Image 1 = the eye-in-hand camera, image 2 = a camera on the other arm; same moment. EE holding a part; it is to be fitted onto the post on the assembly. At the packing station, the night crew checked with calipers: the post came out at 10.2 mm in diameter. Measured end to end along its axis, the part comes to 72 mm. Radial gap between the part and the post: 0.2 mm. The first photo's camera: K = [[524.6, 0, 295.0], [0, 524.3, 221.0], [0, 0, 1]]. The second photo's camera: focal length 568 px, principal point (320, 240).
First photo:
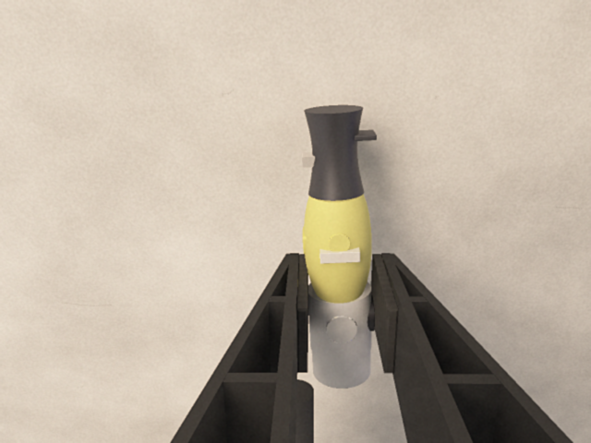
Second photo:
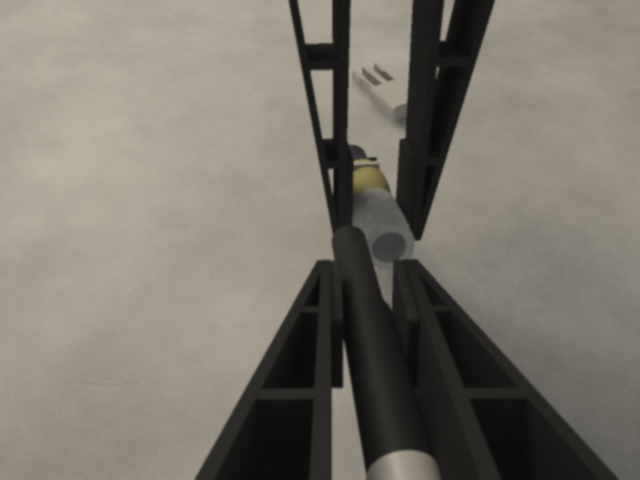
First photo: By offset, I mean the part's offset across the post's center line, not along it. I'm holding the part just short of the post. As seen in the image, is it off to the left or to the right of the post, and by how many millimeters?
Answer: To the right, 12.7 mm

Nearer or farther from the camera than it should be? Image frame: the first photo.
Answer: farther

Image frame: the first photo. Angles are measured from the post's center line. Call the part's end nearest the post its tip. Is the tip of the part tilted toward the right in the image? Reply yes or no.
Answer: yes

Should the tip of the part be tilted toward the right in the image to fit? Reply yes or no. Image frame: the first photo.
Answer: no

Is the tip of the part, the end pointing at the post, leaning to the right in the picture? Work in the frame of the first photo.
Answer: Yes
